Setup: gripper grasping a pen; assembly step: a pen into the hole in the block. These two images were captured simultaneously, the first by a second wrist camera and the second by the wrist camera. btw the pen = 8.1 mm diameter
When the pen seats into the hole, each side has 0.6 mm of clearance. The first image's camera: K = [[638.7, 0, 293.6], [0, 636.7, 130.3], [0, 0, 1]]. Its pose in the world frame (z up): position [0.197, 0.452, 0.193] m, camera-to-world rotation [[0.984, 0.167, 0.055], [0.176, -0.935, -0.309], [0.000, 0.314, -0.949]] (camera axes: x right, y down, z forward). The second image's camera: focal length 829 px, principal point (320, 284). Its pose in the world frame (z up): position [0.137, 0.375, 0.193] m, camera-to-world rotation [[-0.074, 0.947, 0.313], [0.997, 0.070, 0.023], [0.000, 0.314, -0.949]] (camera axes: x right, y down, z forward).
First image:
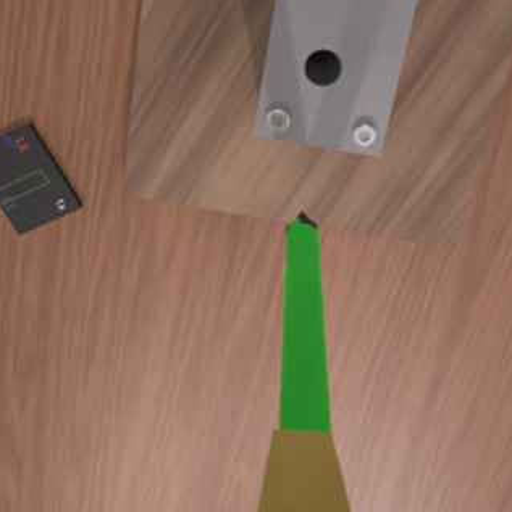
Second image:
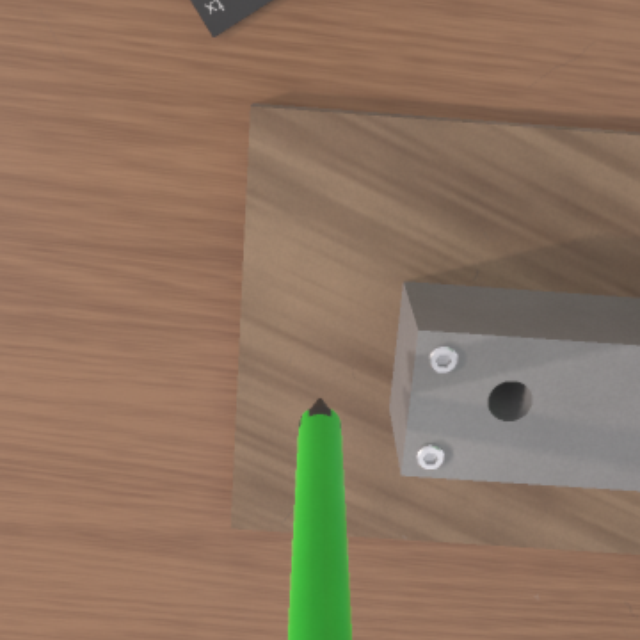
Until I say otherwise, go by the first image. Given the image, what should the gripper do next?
Move the pen 8.3 mm to the right and 38.3 mm toward the viewer. Then push it straight in.

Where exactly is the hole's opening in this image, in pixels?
(323, 67)

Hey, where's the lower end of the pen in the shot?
(302, 212)

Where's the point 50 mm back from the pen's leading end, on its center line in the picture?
(303, 326)

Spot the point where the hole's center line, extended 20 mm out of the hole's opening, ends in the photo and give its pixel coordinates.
(327, 88)

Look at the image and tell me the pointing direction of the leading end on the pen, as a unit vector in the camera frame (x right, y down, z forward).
[0.01, -0.31, 0.95]

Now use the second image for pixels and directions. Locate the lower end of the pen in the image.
(320, 399)

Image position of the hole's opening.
(510, 401)

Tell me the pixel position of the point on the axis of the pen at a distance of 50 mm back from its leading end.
(319, 549)

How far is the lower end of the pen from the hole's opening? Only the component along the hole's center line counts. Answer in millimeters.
1.1 mm

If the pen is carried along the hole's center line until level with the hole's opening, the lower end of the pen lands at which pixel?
(320, 397)

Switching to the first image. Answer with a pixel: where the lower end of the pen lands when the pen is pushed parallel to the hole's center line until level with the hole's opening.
(302, 210)

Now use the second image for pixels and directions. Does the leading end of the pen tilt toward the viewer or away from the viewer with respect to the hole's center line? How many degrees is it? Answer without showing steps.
0 deg

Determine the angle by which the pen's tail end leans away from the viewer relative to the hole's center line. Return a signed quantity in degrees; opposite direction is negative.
0

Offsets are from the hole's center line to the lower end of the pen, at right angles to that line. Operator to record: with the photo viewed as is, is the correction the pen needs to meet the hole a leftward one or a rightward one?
Rightward

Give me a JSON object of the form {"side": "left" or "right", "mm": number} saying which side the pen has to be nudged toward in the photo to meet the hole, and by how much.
{"side": "right", "mm": 37.7}
